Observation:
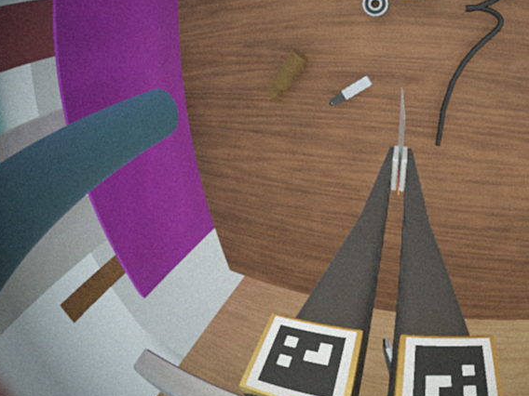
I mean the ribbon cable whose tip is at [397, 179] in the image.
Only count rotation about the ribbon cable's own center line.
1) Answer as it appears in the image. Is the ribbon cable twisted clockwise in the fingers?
No
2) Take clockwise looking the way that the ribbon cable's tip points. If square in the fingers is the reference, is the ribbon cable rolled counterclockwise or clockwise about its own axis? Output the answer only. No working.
Counterclockwise
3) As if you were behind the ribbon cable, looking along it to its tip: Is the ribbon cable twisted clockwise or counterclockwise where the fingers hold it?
Counterclockwise
